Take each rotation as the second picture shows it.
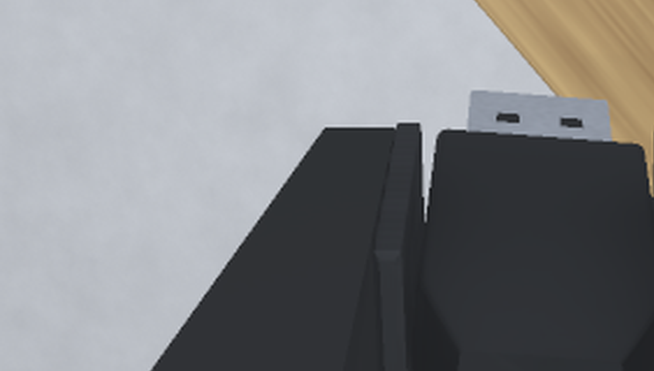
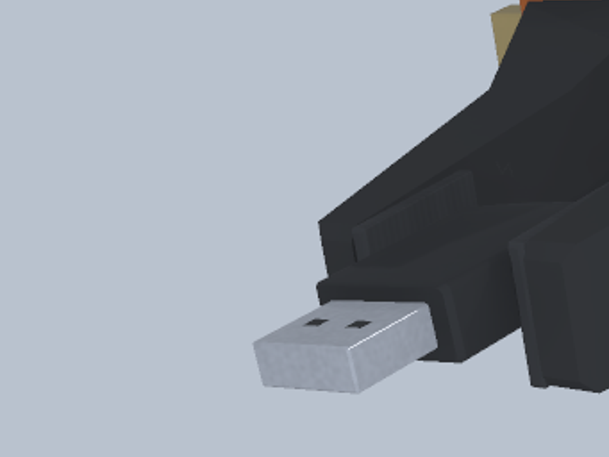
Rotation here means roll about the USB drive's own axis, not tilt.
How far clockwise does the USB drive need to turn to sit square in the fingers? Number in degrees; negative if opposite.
5

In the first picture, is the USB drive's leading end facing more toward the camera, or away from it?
away

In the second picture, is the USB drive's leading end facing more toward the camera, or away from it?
toward

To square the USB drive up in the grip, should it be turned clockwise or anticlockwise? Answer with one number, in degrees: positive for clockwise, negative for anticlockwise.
5
